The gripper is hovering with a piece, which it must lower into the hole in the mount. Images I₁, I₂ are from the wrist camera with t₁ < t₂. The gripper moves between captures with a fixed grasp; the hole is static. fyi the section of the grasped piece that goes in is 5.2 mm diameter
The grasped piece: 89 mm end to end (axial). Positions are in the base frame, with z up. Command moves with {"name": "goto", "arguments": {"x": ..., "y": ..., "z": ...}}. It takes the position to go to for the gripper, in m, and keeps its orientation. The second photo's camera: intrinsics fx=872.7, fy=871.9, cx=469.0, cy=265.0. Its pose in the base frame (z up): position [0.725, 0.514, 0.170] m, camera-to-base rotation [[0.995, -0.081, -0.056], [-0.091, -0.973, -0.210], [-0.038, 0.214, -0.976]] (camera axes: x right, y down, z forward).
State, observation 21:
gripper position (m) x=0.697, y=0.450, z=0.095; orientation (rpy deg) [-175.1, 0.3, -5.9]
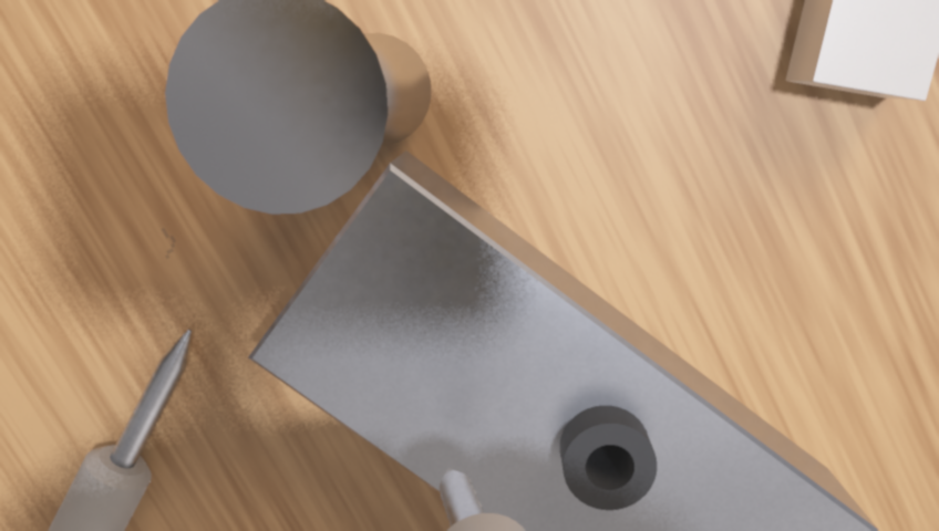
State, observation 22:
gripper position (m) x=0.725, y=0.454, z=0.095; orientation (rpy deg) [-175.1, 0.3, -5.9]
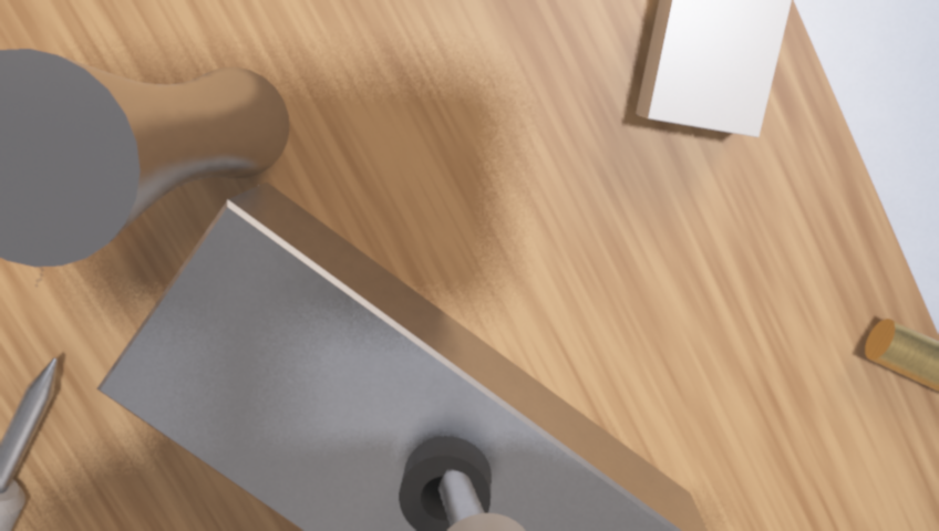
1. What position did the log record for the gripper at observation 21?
x=0.697, y=0.450, z=0.095

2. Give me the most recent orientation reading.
[-175.1, 0.3, -5.9]
